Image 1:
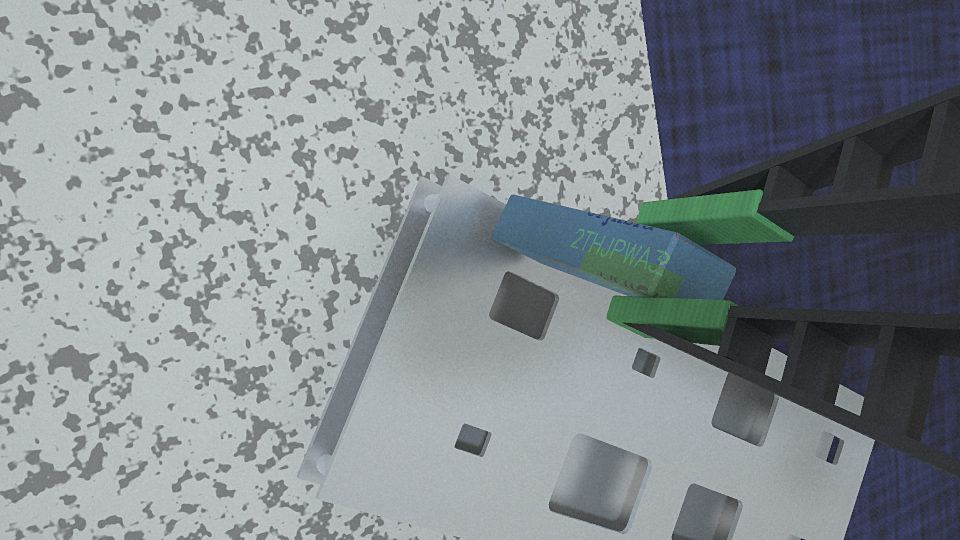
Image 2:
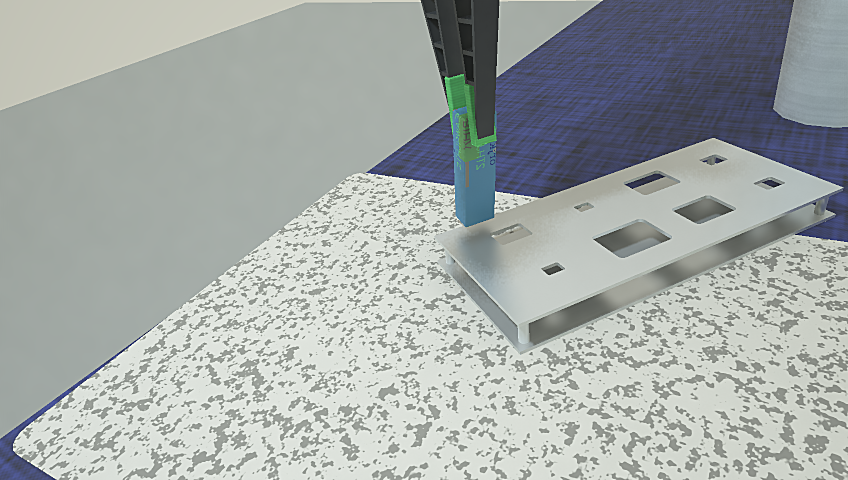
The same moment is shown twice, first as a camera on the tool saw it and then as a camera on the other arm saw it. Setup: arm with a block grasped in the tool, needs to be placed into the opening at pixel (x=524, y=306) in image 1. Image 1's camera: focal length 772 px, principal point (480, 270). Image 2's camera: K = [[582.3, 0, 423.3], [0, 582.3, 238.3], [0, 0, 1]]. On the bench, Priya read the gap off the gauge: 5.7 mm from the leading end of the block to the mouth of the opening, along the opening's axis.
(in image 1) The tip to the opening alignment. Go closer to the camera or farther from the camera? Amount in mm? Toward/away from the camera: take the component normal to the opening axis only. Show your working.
Image 1: tip at (526, 229), opening at (524, 306)
Image 2: tip at (474, 217), opening at (511, 233)
Let g be the gap along the axis, d the offset away from image 1's camera, and s the offset downward in image 1
s ≈ -20.3 mm
In image 1 it looks -3.7 mm out along the axis: 0.55 g + 0.83 d + 0.07 s = -3.7
In image 2 it looks 9.9 mm out along the axis: 0.84 g + 0.39 d - 0.37 s = 9.9
Solving: g = 5.9 mm, d = -6.7 mm
Answer: Farther, 6.7 mm
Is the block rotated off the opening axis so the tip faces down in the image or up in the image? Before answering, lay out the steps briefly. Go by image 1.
Tip at (526, 229)
50 mm back along its center line: (648, 266)
If it were straight, that would be at (659, 236)
The difference has a component of 31.9 px down in the image
At about 4.94 px/mm, that's 31.9 / 4.94 = 6.5 mm
Its tail end leans asin(6.5 / 50) = 7° that way, so its tip points up in the image
Answer: Up
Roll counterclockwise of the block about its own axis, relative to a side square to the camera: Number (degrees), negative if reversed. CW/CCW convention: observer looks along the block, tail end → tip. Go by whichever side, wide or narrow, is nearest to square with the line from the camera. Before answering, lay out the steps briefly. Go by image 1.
Across its tip, its midline runs from (517, 248) to (535, 210)
Square to the camera, that would run from (520, 249) to (532, 209)
So it's rolled about 9° clockwise
Answer: -9
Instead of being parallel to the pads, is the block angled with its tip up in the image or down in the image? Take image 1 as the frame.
Up
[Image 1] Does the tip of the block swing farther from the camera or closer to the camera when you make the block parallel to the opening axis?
Closer
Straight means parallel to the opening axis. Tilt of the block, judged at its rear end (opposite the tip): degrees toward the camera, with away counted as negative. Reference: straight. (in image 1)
2°
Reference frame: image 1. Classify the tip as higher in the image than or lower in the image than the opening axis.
Higher
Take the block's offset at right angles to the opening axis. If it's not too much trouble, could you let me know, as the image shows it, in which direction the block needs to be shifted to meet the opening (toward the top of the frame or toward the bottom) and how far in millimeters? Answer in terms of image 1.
Toward the bottom of the frame, 20.3 mm
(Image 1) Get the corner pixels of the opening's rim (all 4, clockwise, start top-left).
(506, 269), (560, 295), (542, 342), (487, 317)
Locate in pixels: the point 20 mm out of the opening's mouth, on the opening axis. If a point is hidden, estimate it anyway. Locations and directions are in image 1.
(568, 315)
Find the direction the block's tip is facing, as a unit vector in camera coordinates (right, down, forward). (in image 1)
[-0.44, -0.20, 0.88]
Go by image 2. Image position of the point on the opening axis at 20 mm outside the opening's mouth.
(509, 201)
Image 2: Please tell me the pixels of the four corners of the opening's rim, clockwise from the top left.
(488, 233), (519, 222), (533, 233), (502, 245)
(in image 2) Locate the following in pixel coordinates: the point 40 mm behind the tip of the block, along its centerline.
(474, 154)
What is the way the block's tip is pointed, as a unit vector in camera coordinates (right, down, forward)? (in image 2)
[0.06, 0.77, 0.63]
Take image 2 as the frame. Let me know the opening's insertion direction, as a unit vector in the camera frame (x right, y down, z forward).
[0.12, 0.84, 0.53]
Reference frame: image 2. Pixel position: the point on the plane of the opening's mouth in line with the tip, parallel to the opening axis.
(475, 226)
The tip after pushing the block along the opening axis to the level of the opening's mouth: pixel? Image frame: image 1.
(515, 228)
